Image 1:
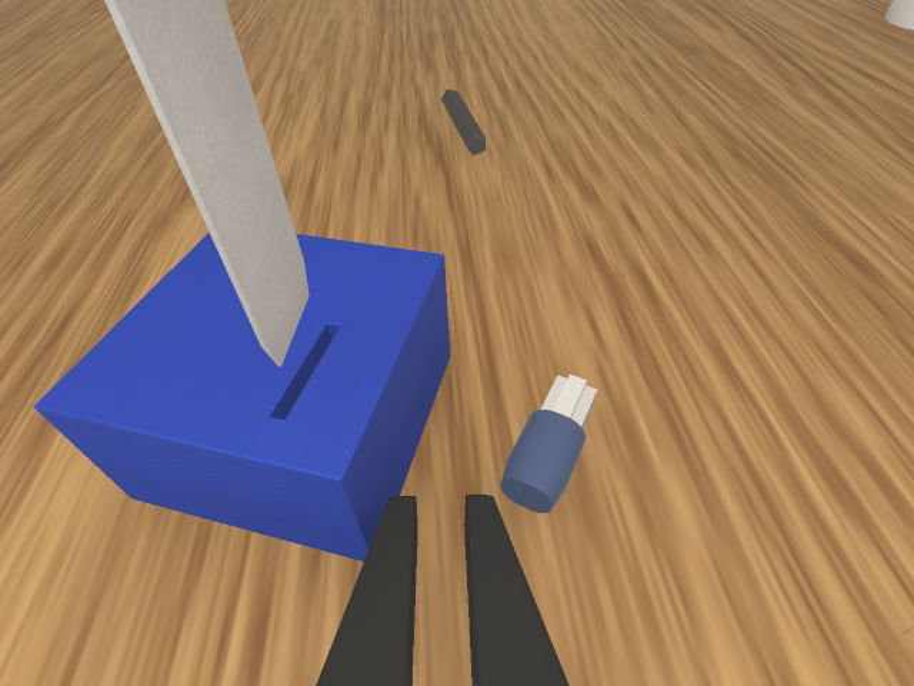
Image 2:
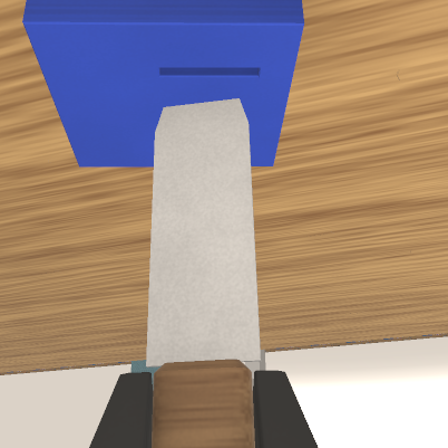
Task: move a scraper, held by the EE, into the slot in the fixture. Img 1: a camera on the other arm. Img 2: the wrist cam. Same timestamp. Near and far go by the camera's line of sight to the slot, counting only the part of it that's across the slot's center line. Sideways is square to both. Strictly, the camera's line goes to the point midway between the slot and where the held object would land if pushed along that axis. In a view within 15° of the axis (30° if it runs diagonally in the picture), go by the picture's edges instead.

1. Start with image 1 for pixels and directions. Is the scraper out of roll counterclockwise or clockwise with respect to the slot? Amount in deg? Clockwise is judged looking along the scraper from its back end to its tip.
Counterclockwise, 11°
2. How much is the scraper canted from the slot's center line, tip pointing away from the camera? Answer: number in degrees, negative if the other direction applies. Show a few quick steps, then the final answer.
If it were straight, the scraper would be seen about 48° from end-on
It's seen about 48° from end-on
Its back end leans 48 - 48 = 0°
So: 0
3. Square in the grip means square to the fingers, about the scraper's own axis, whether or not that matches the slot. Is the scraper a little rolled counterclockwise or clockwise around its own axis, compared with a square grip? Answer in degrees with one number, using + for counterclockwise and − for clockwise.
11
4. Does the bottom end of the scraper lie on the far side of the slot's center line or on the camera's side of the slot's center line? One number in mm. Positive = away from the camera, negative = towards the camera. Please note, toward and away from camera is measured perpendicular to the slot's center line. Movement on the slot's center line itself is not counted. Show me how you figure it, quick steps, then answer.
Image 1: tip at (294, 328), slot at (307, 366)
Image 2: tip at (201, 103), slot at (209, 72)
Let g be the gap along the axis, d the offset away from image 1's camera, and s the offset to the right in image 1
s ≈ 0.3 mm
In image 1 it looks 8.2 mm out along the axis: 0.69 g + 0.72 d = 8.2
In image 2 it looks -2.2 mm across the axis (right is positive): -0.77 d - 0.64 s = -2.2
Solving: g = 9.2 mm, d = 2.6 mm
So: 2.6
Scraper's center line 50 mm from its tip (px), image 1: (199, 67)
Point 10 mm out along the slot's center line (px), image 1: (295, 334)
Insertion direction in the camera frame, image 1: [0.03, 0.68, 0.73]
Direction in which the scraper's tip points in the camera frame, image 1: [0.03, 0.68, 0.73]
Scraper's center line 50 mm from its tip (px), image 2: (202, 284)
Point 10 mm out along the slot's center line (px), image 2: (209, 102)
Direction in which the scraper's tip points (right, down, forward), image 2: [-0.02, -0.89, 0.45]
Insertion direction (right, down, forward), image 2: [-0.02, -0.90, 0.44]
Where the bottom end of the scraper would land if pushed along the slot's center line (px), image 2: (201, 76)
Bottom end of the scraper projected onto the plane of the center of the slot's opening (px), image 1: (305, 358)
